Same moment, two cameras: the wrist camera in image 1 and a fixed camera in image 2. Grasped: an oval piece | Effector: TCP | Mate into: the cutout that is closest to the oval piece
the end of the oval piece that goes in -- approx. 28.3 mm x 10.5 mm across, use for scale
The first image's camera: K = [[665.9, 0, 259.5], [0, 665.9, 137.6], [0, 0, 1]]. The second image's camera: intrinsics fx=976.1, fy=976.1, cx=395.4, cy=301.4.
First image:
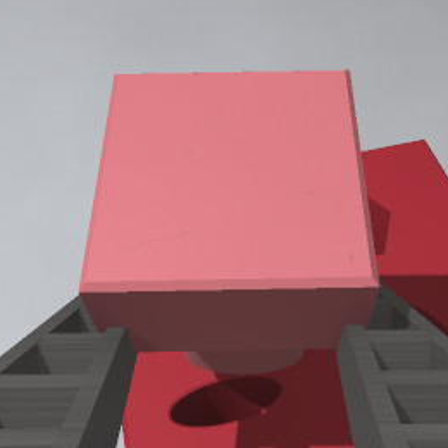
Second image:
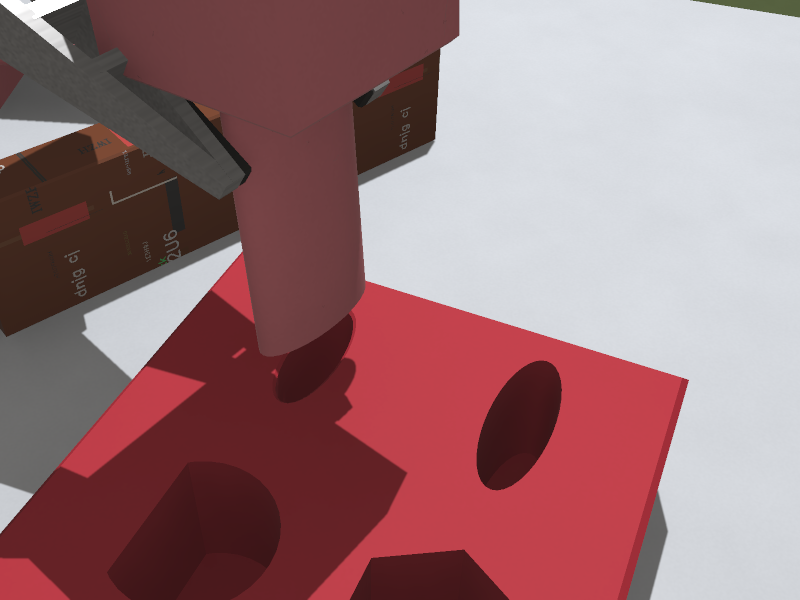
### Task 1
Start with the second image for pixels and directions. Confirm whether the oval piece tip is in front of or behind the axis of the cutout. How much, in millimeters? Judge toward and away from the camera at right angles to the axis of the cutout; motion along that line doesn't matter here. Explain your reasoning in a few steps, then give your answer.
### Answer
The second image: leading end at [314, 314], cutout at [315, 352]
The first image: leading end at [244, 352], cutout at [226, 399]
Let g be the gap along the axis, d the offset away from the second image's camera, and s the offset to the right in the second image
s ≈ 0.1 mm
In the second image it looks 7.2 mm out along the axis: 0.7 g + 0.72 d = 7.2
In the first image it looks 10.2 mm out along the axis: 0.39 g - 0.59 d + 0.71 s = 10.2
Solving: g = 16.6 mm, d = -6.2 mm
Answer: 6.2 mm in front
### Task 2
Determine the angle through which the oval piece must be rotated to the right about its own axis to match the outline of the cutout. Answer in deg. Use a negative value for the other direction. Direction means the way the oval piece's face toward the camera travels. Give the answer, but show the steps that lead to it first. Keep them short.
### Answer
Across its leading end, its midline runs from [264, 353] to [359, 279]
Matched to the cutout, that would run from [279, 359] to [345, 274]
So it's rolled about 14° to the left
Answer: 14
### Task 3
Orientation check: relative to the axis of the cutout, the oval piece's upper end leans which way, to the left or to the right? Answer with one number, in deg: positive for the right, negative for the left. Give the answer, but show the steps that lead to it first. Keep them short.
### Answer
Leading end at [314, 314]
50 mm back along its center line: [285, 71]
If it were straight, that would be at [303, 83]
The difference has a component of 17.0 px to the left
At about 6.38 px/mm, that's 17.0 / 6.38 = 2.7 mm
Its upper end leans asin(2.7 / 50) = 3° that way, so its leading end points to the right
Answer: -3
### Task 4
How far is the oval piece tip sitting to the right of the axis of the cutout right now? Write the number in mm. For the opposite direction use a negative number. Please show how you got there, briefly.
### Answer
Leading end at [314, 314], cutout at [315, 352]
Gap along the axis ≈ 16.9 mm
Pushed straight in, it lands at [317, 375]
Its miss has a component of 0.5 px to the right
Scale that way ≈ 4.9 px/mm
Offset = 0.5 / 4.9 = 0.1 mm
Answer: 0.1
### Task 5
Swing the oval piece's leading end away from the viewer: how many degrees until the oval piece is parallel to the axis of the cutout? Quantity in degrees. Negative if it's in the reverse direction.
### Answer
5
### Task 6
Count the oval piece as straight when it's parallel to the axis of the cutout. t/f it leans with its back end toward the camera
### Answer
false
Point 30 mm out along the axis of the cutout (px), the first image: [223, 343]
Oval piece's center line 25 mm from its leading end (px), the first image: [241, 307]
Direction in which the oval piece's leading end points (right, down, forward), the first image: [0.01, 0.62, 0.78]
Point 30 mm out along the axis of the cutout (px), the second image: [310, 240]
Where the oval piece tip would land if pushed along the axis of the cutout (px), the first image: [244, 382]
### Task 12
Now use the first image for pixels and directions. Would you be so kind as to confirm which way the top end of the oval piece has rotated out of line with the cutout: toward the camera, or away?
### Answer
Toward
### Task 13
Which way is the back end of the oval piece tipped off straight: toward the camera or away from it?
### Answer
The back end is tipped toward the camera.
